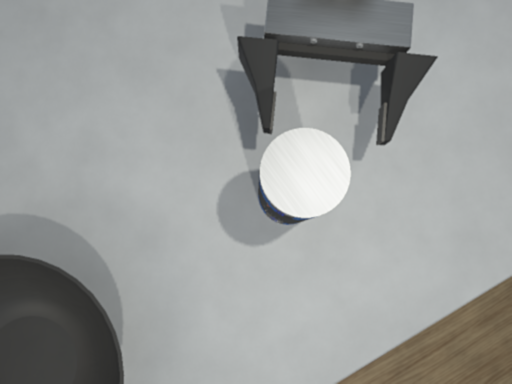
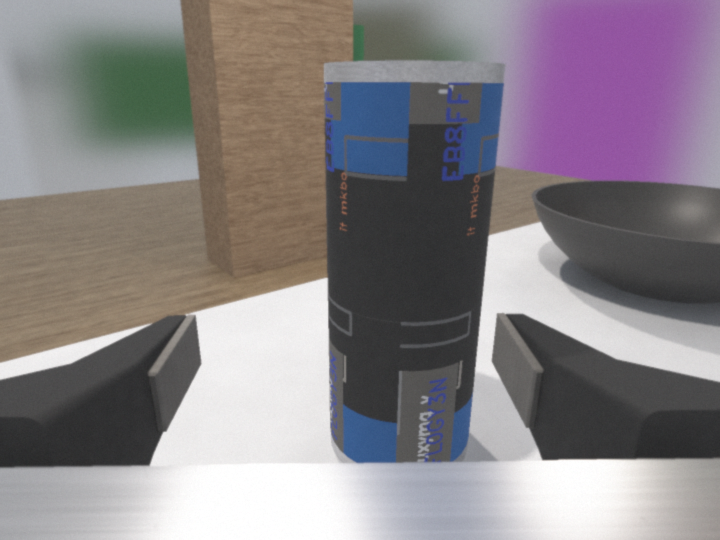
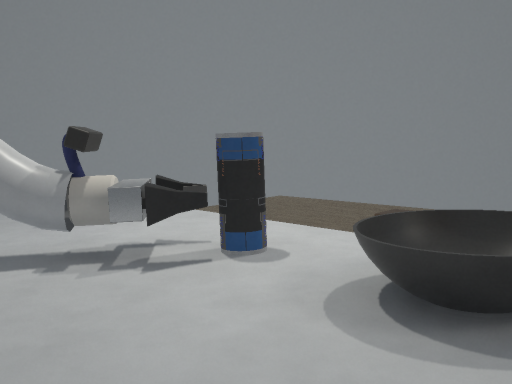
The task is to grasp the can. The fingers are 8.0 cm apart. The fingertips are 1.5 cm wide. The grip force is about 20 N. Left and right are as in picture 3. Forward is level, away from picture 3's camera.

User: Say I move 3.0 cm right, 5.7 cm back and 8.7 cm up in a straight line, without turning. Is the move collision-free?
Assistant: No.
